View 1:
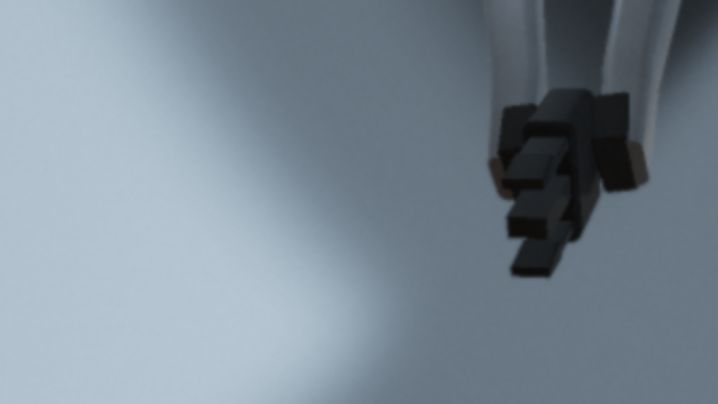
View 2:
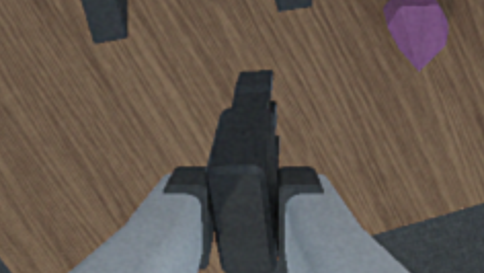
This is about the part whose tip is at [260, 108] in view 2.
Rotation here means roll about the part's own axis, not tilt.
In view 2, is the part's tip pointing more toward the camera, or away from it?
Away
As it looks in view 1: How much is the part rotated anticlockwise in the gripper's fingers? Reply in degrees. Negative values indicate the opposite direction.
-6
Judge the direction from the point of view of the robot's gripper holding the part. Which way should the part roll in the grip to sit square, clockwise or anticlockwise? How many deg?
6 degrees clockwise
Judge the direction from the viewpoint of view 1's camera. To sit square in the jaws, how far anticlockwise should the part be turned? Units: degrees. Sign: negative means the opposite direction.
6
